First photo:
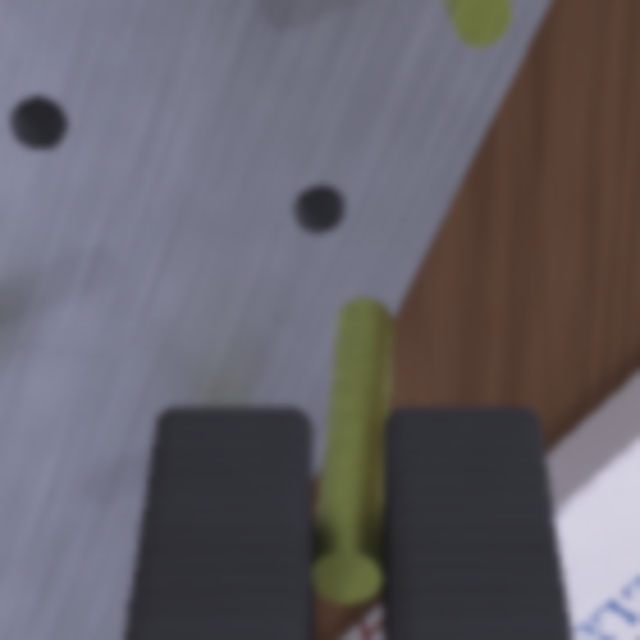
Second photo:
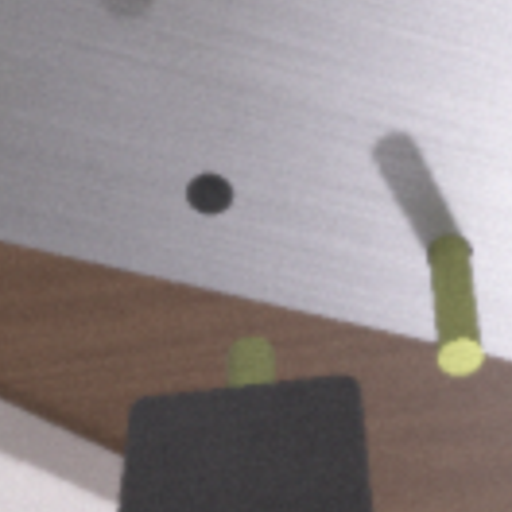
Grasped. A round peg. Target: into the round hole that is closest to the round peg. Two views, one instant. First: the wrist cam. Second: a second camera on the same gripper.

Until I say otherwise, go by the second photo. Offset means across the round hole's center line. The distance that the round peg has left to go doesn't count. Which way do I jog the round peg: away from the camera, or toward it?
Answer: away
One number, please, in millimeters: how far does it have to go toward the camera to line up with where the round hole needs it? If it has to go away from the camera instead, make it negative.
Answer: -0.9 mm
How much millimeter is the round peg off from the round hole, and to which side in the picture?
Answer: 4.6 mm to the right
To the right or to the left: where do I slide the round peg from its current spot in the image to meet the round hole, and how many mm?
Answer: To the left, 4.6 mm
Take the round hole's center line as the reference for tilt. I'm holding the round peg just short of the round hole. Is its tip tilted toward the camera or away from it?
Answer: Away from the camera.
